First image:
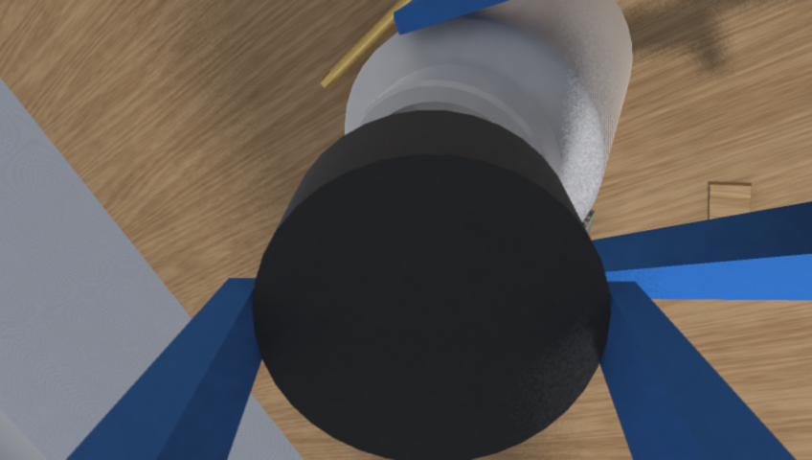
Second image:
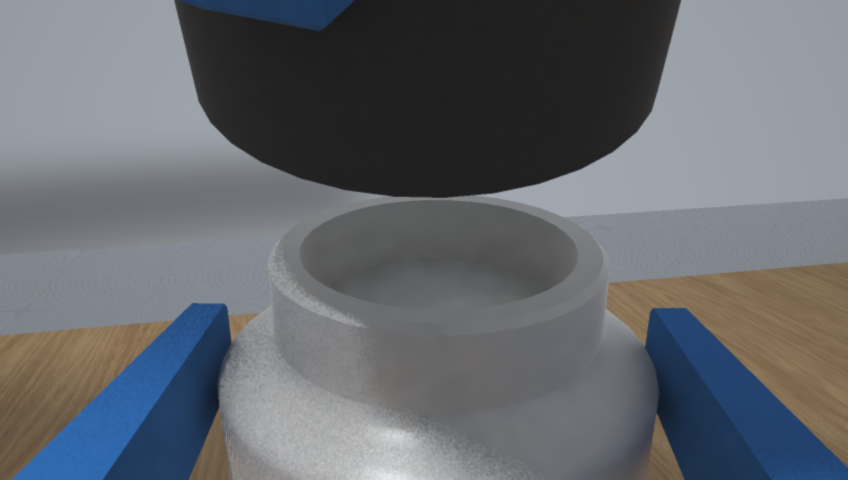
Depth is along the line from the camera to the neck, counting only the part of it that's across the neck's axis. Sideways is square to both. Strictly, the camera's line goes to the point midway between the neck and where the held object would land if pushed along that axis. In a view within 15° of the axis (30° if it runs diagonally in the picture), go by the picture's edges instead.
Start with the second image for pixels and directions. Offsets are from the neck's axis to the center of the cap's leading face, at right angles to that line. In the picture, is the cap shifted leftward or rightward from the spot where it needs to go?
It's shifted leftward.

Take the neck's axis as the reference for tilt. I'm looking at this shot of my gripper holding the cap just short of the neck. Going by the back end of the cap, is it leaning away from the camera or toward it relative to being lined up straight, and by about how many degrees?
Toward the camera, 20.1°

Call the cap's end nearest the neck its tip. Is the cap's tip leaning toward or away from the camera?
It's leaning away from the camera.

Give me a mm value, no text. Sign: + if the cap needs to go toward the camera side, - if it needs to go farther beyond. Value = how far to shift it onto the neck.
-6

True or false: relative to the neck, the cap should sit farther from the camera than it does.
True
